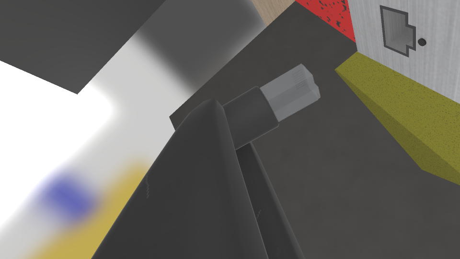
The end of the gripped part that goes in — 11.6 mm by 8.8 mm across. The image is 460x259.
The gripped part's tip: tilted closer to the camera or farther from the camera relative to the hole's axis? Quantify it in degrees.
0.8 deg closer

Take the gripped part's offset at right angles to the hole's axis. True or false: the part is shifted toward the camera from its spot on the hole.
False

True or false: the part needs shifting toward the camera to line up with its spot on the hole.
True

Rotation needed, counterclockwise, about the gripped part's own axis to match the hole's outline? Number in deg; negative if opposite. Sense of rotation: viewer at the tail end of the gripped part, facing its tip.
+7.3

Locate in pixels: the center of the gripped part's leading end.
(310, 81)

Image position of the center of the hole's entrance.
(394, 31)

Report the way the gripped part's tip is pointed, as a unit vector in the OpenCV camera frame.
[0.86, -0.49, -0.14]

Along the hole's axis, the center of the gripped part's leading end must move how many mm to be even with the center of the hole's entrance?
24.0 mm

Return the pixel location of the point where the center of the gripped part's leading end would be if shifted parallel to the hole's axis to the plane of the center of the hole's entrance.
(378, 35)

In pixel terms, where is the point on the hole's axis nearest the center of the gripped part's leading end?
(319, 82)
